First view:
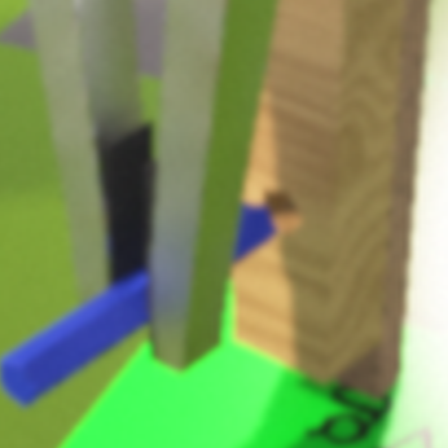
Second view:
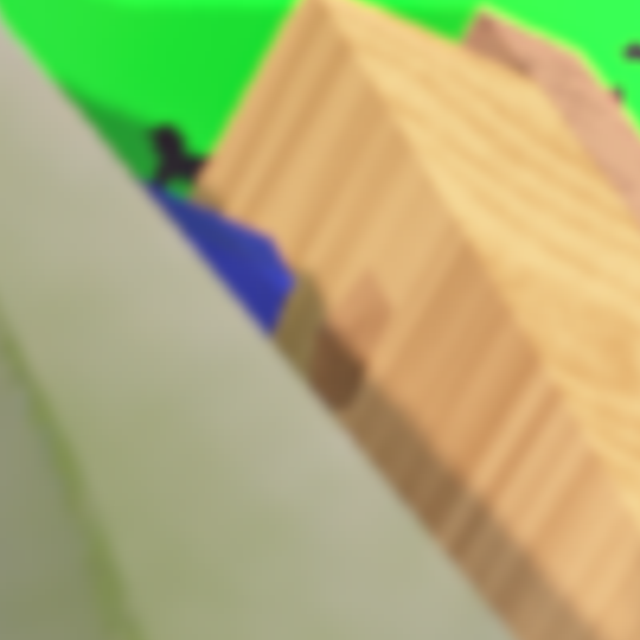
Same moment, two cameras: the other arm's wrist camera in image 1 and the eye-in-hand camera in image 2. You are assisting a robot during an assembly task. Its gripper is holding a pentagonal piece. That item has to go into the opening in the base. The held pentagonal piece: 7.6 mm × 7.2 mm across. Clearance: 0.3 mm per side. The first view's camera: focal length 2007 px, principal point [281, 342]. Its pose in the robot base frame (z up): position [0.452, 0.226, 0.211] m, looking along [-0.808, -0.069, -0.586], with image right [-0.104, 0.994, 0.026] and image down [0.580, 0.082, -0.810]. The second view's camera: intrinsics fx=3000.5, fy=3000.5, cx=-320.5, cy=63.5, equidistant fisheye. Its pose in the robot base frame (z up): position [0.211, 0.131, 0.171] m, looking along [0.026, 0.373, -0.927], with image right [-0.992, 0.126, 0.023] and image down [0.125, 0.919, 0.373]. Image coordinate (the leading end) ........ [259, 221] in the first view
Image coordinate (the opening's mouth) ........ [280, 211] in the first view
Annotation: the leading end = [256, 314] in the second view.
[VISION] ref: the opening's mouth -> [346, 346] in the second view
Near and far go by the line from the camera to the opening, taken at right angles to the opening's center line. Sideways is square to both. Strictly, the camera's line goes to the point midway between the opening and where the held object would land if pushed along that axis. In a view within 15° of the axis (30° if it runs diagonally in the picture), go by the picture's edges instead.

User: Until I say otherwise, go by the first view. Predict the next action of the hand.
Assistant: It's lined up and straight, so push it straight in.
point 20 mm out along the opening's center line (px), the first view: [199, 265]
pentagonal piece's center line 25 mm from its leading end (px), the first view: [154, 291]
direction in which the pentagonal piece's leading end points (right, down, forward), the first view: [0.61, -0.45, 0.65]
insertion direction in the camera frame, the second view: [0.91, 0.38, 0.17]
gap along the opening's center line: 5 mm
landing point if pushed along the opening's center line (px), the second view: [349, 352]
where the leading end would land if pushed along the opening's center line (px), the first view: [280, 207]

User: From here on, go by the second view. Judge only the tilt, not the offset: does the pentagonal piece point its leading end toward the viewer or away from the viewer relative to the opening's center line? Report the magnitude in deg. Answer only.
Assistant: 0°
